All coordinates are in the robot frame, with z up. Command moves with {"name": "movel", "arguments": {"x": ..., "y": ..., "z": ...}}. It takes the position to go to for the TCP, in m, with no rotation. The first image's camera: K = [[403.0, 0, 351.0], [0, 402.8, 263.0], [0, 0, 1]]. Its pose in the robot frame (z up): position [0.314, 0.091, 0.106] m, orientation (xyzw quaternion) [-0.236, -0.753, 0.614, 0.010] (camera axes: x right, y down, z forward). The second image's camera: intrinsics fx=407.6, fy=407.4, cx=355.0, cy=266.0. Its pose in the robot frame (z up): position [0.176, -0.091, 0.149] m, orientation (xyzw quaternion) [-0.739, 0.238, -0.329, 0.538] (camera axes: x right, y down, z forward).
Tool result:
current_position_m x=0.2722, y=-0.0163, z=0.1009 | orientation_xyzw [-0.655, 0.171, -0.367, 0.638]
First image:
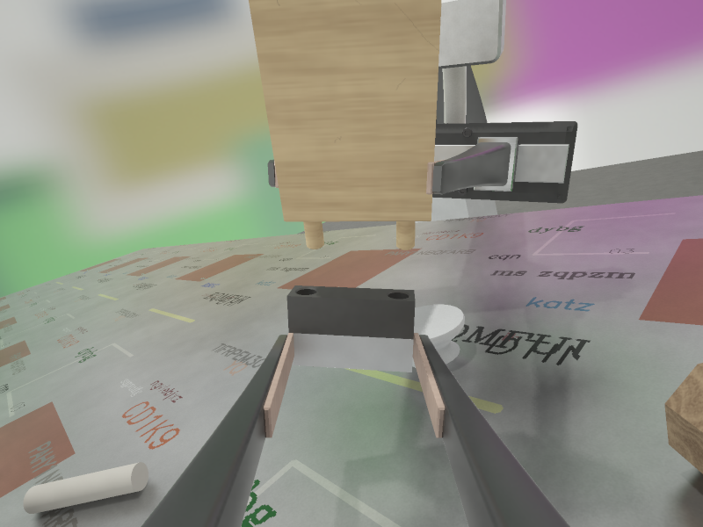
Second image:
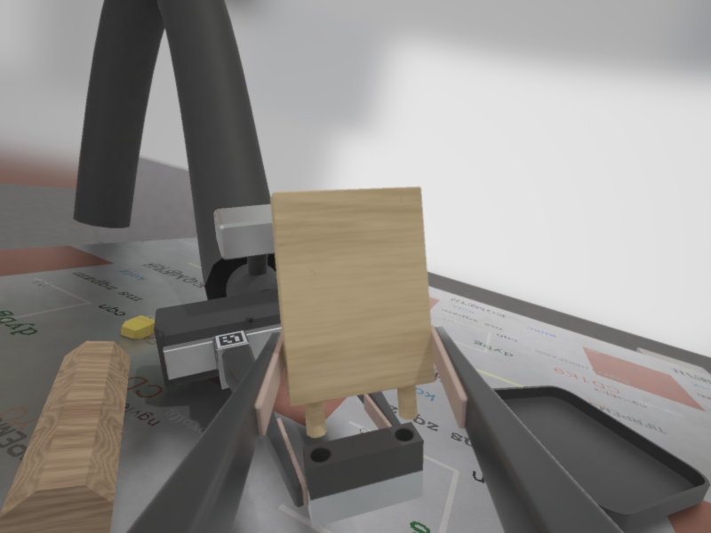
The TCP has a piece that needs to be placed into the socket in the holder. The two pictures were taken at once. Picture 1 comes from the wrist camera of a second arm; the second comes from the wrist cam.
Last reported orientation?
[-0.655, 0.171, -0.367, 0.638]
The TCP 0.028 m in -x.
{"name": "movel", "arguments": {"x": 0.2442, "y": -0.0163, "z": 0.1009}}
